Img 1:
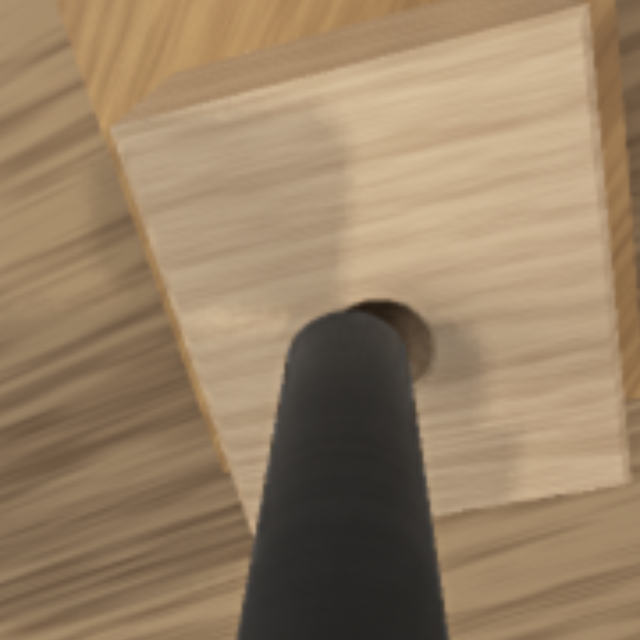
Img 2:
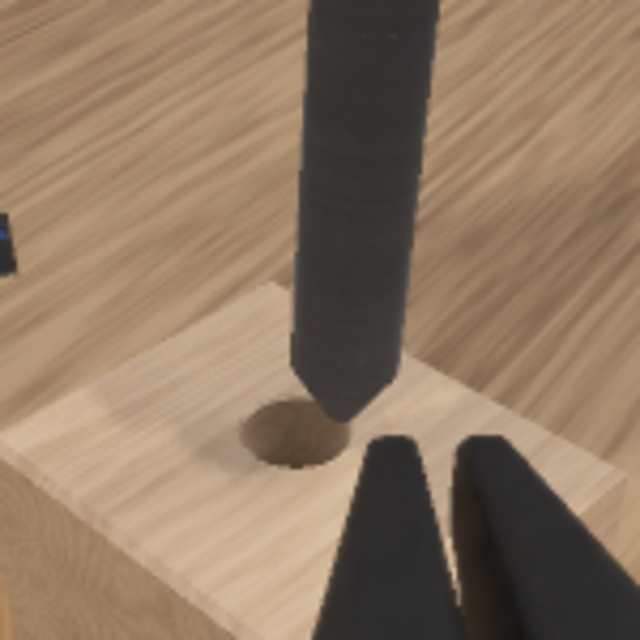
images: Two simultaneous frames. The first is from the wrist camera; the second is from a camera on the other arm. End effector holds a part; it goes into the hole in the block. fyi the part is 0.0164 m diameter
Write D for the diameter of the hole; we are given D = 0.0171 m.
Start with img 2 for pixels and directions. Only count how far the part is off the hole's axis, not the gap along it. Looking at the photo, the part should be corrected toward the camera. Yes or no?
No
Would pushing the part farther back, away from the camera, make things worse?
No
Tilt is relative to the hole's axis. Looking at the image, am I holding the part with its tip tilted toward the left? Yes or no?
Yes
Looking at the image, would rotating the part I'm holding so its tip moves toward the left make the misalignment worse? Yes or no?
Yes
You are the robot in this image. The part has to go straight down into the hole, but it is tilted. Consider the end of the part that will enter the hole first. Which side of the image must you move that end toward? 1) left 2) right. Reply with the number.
2
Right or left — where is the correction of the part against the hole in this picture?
Left
